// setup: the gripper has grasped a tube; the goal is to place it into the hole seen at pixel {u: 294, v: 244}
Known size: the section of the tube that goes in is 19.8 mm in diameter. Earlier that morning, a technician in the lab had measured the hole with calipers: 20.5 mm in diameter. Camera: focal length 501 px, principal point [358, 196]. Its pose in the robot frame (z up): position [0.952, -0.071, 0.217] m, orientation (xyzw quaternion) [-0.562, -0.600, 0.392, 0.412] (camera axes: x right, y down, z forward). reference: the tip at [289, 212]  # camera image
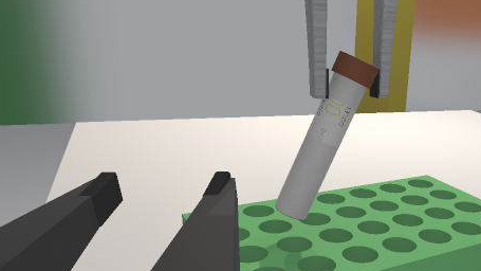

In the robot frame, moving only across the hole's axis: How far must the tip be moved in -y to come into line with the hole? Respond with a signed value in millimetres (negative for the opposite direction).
-4.6
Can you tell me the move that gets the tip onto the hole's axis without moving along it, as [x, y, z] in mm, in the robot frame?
[11.0, 4.6, 0.0]
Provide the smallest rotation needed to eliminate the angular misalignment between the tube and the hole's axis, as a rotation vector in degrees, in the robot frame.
[22, 9, 0]
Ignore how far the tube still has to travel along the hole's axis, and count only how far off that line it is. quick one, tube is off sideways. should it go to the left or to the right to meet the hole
to the right
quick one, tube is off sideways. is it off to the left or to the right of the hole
to the left
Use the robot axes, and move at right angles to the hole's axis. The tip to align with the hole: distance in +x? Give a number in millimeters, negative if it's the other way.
+11.0
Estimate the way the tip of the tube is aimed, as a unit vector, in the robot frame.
[0.15, -0.38, -0.92]
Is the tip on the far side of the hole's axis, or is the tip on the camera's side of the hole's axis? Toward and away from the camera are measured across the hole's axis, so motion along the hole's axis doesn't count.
far side
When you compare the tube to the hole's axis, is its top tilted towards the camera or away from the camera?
away
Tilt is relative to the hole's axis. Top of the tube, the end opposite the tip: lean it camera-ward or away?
Camera-ward
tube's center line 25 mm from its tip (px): [307, 174]
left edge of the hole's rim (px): [276, 244]
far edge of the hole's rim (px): [294, 236]
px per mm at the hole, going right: 1.8
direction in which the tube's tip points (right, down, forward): [-0.43, 0.88, 0.19]
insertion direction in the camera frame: [-0.05, 0.93, 0.35]
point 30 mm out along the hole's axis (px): [295, 195]
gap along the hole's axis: 14.7 mm
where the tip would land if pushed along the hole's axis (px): [289, 235]
